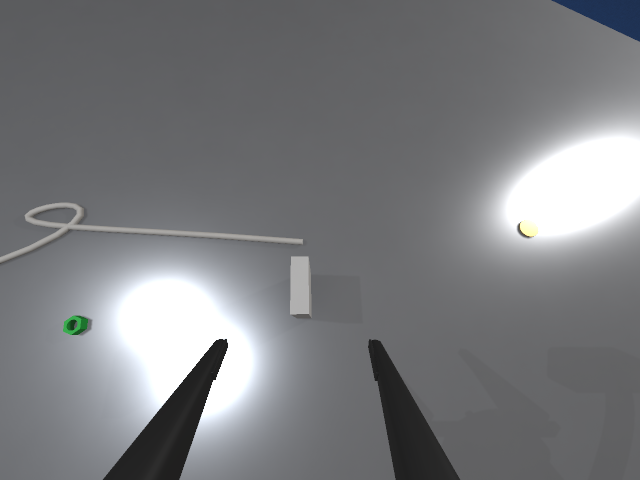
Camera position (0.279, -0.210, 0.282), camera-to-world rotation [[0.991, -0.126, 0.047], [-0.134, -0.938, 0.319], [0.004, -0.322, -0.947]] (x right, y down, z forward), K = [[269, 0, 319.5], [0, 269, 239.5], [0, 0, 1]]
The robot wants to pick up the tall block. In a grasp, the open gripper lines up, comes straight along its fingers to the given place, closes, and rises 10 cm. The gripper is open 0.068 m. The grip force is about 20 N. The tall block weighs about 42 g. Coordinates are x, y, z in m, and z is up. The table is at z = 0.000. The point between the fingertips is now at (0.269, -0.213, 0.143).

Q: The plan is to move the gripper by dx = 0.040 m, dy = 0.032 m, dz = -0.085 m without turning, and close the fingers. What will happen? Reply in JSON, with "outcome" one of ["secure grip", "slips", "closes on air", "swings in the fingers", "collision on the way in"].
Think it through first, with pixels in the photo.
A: Open fingertips: (309, 290) and (391, 290)
Their height above the table: 0.058 m
Way in: a finger hits the tall block at (306, 310).
Answer: {"outcome": "collision on the way in"}

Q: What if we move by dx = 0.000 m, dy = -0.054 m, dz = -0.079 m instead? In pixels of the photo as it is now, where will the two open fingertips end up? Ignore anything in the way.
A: (266, 420) and (363, 420)

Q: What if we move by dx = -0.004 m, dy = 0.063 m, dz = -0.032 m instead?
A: (235, 241) and (336, 241)

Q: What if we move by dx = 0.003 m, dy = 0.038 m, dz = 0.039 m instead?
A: (201, 241) and (375, 241)
